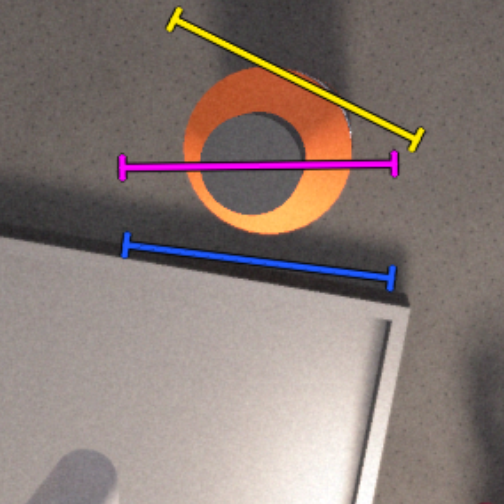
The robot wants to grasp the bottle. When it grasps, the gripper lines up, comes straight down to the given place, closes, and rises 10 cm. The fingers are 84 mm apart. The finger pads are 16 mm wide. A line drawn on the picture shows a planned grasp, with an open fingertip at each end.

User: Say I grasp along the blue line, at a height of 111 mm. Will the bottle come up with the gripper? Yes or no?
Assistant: No
